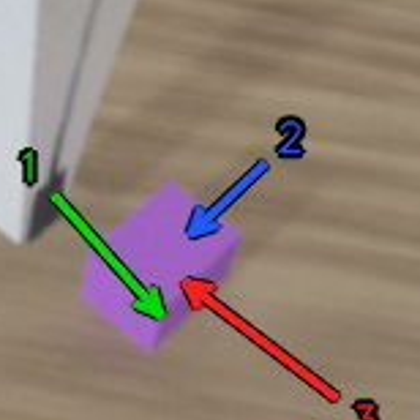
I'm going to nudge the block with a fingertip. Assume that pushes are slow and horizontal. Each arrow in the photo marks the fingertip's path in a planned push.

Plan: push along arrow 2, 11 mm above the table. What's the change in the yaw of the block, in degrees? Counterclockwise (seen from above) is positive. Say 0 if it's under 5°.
0
